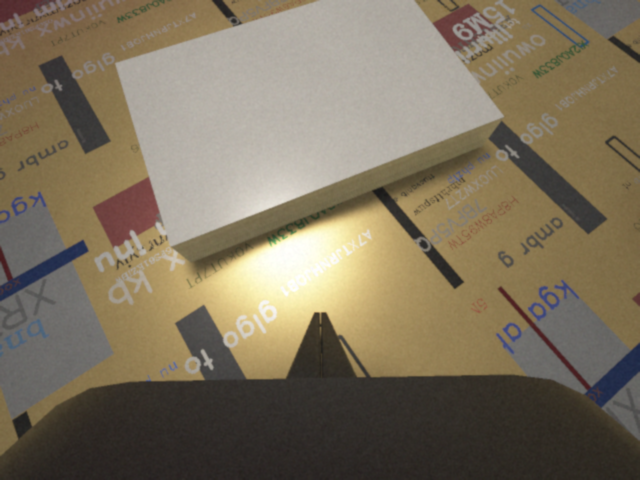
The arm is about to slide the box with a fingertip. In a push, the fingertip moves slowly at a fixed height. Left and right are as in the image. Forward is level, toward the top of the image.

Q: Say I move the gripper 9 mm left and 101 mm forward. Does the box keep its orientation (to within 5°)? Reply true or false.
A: true
